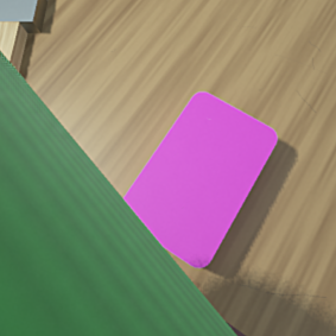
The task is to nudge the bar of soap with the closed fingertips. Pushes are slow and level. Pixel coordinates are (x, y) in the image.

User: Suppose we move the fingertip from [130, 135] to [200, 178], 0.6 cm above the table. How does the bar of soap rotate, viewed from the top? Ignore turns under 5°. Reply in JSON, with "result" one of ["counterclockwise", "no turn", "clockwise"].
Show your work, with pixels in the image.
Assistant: In the image, it goes mostly right.
The center of mass is at [200, 176].
The push's line passes through the center of mass.
Pushing right, through the center of mass, slides it with almost no turn.
Answer: {"result": "no turn"}
